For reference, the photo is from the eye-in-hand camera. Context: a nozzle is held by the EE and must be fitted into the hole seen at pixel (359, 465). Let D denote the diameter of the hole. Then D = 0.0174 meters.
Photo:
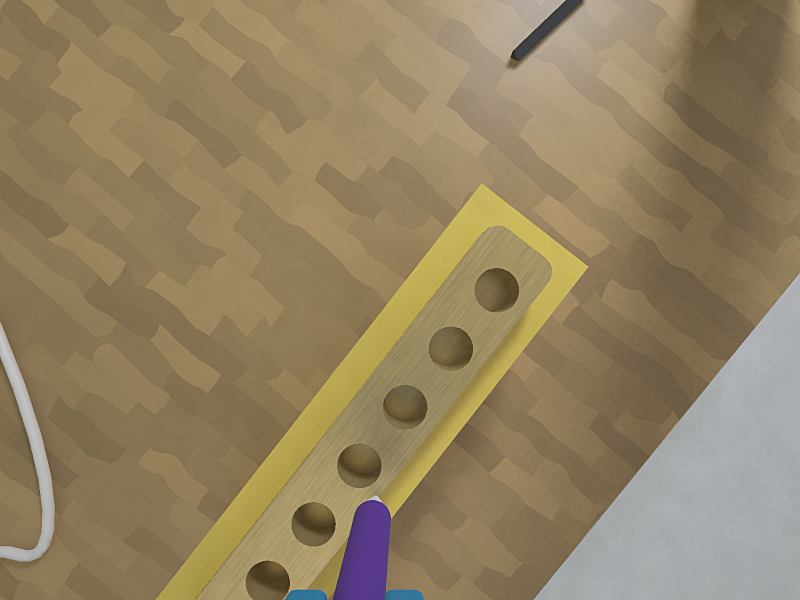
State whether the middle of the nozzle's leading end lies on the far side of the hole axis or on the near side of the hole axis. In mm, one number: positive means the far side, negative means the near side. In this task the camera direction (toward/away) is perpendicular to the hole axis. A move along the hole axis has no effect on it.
10.2
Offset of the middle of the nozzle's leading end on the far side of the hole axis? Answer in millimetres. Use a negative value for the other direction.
10.2
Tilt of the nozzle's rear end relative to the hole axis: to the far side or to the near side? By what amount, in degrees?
0 degrees
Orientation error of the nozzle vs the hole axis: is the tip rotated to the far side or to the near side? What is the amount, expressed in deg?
0 degrees
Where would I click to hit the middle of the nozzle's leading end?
x=375, y=498
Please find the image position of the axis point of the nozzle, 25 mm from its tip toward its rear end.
x=370, y=530
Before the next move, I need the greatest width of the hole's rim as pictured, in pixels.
44
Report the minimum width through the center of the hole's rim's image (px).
44
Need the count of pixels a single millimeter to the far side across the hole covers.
2.6
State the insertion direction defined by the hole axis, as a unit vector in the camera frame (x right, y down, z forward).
[0.00, 0.00, 1.00]
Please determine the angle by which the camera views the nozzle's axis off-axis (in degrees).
23
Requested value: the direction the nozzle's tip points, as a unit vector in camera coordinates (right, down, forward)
[0.00, 0.00, 1.00]
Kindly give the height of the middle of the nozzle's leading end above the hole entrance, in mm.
1.8
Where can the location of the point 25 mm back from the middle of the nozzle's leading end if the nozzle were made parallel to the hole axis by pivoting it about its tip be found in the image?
x=370, y=530
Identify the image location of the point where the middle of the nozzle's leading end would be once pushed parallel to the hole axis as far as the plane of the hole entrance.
x=376, y=496
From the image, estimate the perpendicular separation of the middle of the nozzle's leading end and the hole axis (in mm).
13.6
